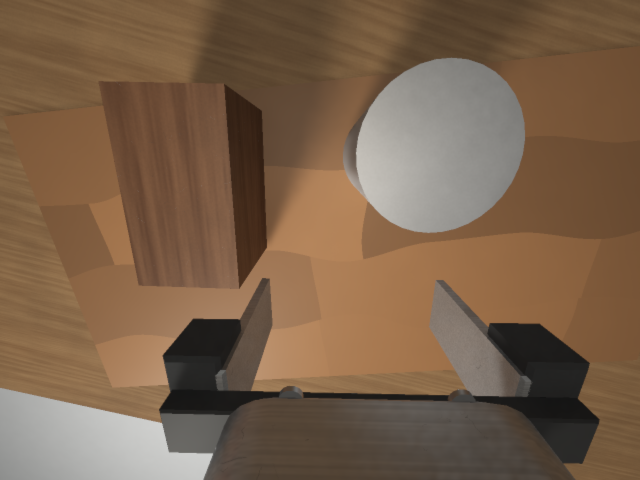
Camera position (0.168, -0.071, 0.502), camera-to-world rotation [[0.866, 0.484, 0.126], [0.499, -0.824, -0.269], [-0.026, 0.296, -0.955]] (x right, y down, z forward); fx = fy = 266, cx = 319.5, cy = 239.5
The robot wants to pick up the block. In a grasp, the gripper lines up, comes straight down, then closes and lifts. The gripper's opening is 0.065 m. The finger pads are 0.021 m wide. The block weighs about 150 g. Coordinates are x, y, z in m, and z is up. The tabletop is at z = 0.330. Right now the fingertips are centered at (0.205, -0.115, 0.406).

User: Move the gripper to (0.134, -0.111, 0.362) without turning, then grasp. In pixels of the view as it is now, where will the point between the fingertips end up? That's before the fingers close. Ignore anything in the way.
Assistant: (232, 191)

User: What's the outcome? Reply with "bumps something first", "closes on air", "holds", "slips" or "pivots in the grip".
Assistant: bumps something first

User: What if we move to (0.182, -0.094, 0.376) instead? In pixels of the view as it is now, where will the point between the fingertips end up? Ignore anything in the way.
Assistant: (327, 216)
